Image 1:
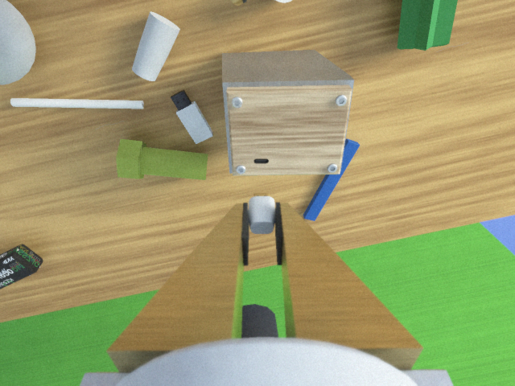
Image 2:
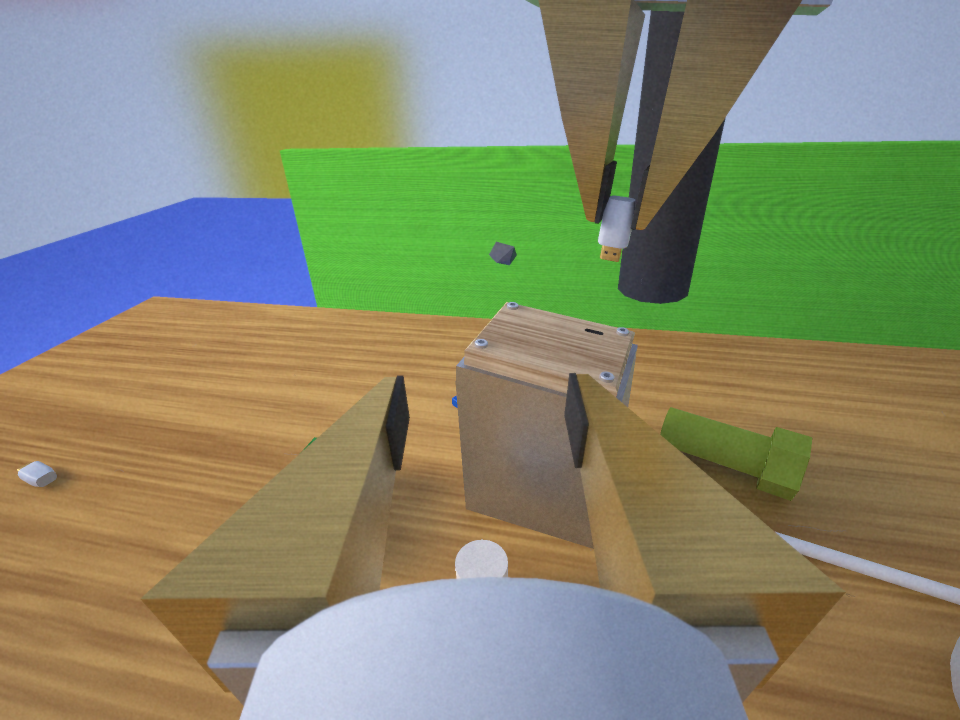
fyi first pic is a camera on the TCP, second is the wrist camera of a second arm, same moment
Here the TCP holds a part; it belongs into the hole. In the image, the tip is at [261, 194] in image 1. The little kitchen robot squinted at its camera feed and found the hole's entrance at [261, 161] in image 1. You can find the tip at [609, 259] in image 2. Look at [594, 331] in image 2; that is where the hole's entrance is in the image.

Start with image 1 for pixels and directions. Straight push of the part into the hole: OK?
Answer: Yes. It's lined up and straight, so guide it straight in.
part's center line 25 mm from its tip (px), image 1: [261, 227]
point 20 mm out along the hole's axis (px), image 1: [261, 178]
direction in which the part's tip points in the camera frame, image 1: [0.01, -0.56, 0.83]
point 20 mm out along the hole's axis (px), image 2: [602, 293]
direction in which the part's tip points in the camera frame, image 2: [-0.05, 0.83, 0.55]
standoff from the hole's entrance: 35.9 mm
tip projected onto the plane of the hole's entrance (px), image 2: [594, 331]
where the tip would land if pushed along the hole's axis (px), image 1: [261, 161]
